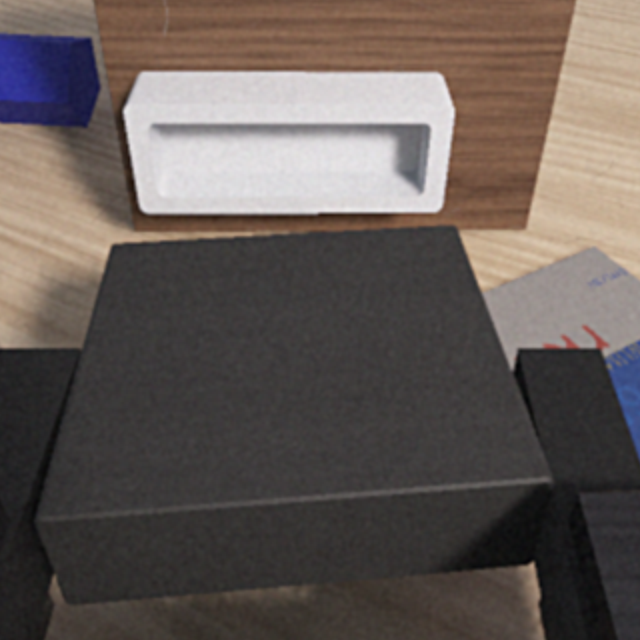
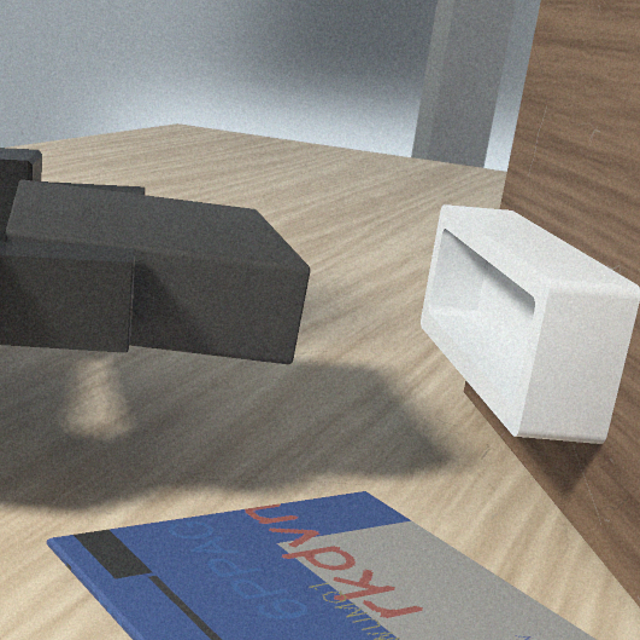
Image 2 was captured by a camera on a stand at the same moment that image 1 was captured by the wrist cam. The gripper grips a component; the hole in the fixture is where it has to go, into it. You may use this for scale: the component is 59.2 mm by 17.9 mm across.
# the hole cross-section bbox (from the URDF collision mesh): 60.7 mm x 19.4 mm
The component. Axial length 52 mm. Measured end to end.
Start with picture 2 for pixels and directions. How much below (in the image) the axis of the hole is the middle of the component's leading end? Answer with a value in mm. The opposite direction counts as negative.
-2.0
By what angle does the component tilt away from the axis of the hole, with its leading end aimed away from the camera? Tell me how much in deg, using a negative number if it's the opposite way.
+3
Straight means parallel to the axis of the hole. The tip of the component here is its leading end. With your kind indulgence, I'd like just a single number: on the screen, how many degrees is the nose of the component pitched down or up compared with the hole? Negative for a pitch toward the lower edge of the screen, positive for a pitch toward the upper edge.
-2°
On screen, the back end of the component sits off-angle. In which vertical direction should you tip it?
Down
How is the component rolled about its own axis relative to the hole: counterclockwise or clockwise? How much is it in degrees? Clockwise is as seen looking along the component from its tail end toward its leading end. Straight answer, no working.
1° counterclockwise
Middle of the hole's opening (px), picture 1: x=291, y=161
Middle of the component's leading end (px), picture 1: x=288, y=273
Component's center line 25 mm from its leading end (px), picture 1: x=294, y=377
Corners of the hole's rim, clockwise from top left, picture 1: x=147, y=122, x=432, y=122, x=424, y=196, x=158, y=197
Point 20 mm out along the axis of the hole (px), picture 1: x=290, y=215
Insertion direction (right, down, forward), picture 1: [-0.04, -0.60, 0.80]
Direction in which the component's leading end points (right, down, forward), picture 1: [-0.09, -0.56, 0.82]
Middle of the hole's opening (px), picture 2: x=474, y=306
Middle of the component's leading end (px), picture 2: x=272, y=278
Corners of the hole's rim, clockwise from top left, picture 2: x=443, y=226, x=536, y=299, x=513, y=406, x=427, y=312
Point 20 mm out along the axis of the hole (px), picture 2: x=372, y=297
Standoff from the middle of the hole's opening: 40.1 mm
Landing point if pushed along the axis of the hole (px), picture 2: x=476, y=296
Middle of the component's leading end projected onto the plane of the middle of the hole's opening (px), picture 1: x=291, y=153
